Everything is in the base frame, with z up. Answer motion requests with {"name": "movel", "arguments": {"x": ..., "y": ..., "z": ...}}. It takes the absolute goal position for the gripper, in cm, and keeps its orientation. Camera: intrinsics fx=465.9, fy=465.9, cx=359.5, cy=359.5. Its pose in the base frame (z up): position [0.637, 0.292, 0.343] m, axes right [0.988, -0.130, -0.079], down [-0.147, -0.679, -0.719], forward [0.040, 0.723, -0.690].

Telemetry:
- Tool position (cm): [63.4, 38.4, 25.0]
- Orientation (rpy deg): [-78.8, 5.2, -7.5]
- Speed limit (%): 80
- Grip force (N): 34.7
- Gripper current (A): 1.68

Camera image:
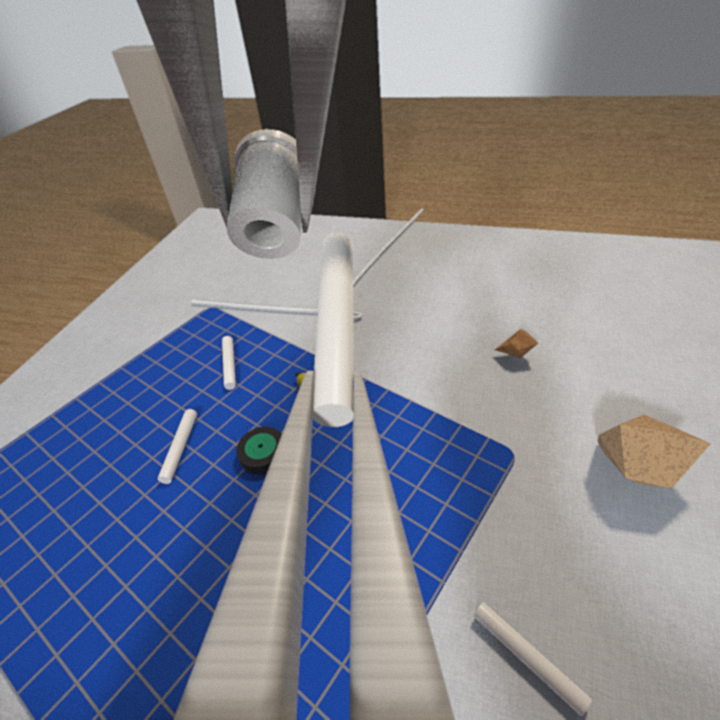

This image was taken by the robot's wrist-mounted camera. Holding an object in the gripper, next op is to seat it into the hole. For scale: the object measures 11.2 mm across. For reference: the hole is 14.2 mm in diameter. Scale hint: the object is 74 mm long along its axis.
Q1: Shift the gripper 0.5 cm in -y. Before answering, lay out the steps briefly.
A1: Now at [63.4, 38.4, 25.0]
Move by [0.0, -0.5, 0.0]
x: 63.4 + 0.0 = 63.4
y: 38.4 - 0.5 = 37.9
z: 25.0 + 0.0 = 25.0
Final answer: {"name": "movel", "arguments": {"x": 63.4, "y": 37.9, "z": 25.0}}

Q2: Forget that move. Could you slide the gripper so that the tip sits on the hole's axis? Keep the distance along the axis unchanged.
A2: {"name": "movel", "arguments": {"x": 60.7, "y": 38.7, "z": 25.2}}
